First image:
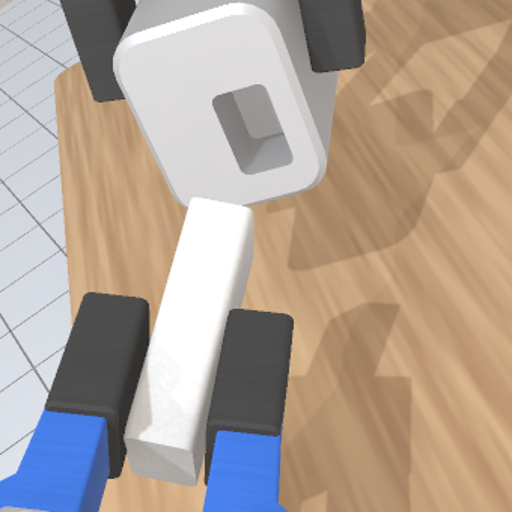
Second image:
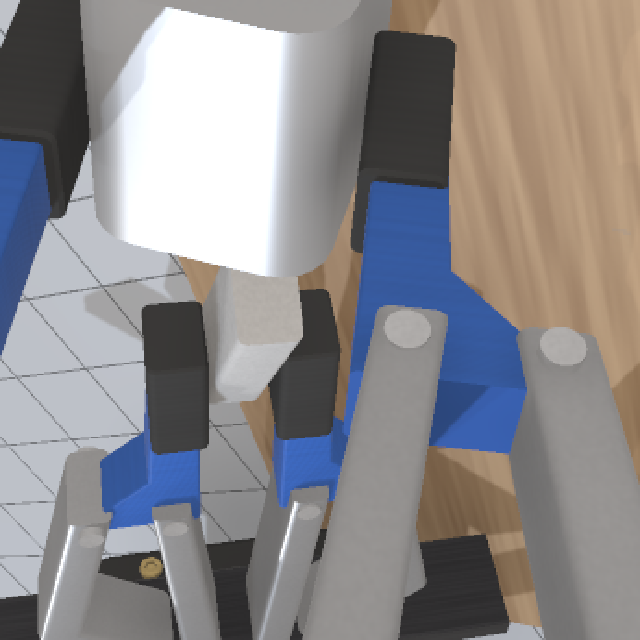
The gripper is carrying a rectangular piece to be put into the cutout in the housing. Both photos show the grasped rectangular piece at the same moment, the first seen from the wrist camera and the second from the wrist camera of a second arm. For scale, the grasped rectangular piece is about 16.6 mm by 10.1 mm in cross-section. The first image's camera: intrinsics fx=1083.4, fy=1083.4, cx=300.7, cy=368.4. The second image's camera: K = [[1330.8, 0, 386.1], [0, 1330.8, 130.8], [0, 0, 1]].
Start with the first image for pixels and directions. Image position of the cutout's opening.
(253, 131)
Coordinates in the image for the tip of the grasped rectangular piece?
(223, 230)
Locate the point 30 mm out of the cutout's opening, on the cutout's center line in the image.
(231, 223)
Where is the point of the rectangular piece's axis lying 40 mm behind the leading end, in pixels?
(161, 459)
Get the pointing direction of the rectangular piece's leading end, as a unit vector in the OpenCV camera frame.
[0.19, -0.89, 0.41]
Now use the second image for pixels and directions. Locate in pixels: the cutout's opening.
(285, 155)
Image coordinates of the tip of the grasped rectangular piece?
(266, 290)
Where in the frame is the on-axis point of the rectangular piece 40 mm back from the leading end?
(228, 355)
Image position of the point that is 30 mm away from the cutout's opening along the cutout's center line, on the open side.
(276, 297)
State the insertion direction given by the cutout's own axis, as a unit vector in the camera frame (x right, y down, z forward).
[0.10, -0.73, -0.67]
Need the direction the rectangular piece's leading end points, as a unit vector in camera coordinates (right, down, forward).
[0.25, -0.40, -0.88]
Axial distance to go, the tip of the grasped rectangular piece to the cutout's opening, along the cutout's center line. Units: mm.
30.1 mm
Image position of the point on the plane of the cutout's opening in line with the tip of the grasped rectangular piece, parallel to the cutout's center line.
(273, 148)
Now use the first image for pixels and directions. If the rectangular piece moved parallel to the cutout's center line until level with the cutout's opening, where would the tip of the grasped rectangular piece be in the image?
(245, 137)
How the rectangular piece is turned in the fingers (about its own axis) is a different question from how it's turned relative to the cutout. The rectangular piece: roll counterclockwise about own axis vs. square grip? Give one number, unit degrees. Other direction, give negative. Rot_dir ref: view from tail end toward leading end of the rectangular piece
+0.2
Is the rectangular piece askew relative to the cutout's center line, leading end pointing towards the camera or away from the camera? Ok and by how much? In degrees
Towards, 24.4°
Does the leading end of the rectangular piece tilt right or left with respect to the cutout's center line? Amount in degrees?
Right, 1.3°
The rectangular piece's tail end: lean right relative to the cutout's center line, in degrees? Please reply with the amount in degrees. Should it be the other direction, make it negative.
-1.3
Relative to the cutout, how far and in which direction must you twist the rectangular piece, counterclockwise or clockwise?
Twist it 25.1° counterclockwise.
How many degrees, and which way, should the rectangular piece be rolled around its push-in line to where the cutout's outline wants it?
25.1° counterclockwise.
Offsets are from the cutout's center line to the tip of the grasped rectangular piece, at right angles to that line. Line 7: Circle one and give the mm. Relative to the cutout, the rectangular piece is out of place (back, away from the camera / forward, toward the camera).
Back, away from the camera, 1.7 mm
